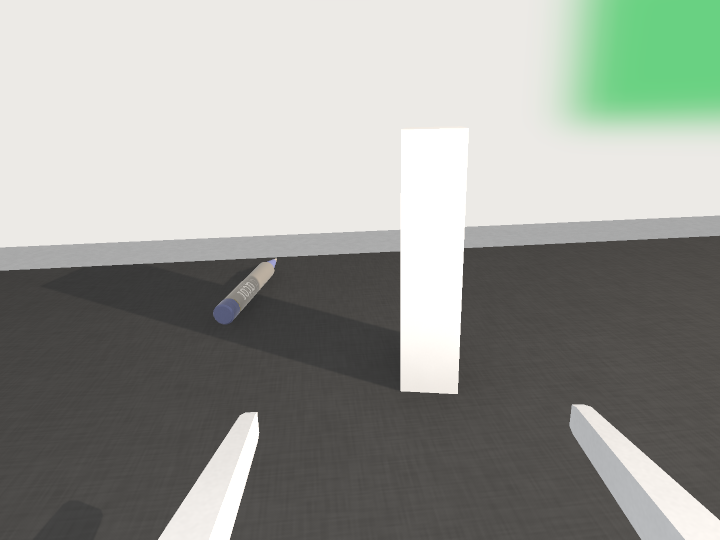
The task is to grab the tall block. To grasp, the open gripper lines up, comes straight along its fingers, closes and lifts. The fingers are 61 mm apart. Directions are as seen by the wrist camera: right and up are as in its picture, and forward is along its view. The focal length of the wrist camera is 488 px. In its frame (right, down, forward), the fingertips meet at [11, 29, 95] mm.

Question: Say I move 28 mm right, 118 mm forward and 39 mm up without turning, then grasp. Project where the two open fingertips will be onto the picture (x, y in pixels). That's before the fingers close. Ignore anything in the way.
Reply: [378, 249] and [518, 246]

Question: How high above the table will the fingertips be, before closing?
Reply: 77 mm

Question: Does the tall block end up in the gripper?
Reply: No

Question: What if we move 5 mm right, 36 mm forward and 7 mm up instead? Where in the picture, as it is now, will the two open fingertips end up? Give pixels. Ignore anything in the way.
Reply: [304, 355] and [530, 350]

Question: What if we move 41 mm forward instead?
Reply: [289, 376] and [506, 371]

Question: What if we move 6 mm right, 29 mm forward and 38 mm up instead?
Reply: [305, 239] and [544, 234]

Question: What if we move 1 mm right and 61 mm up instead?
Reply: [265, 109] and [577, 101]
